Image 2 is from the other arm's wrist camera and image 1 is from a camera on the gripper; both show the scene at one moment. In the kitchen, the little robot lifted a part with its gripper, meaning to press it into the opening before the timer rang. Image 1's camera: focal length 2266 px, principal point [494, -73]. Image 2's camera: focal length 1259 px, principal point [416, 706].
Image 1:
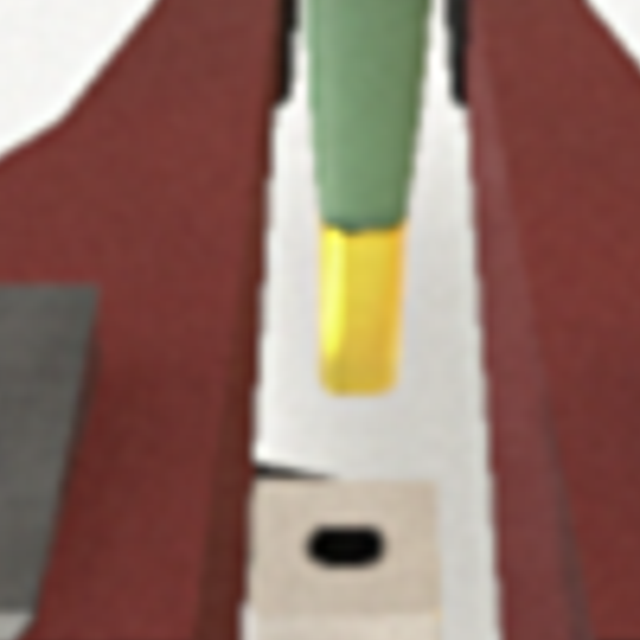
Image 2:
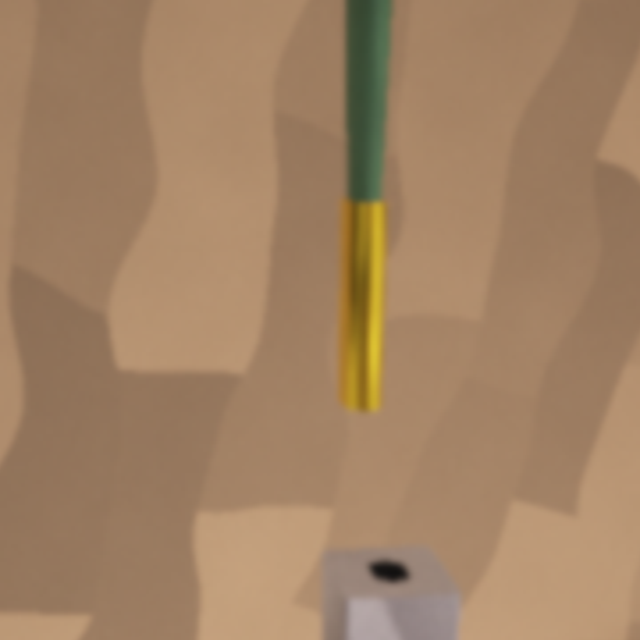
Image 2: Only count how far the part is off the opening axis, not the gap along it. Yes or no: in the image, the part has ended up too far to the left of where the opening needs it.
Yes
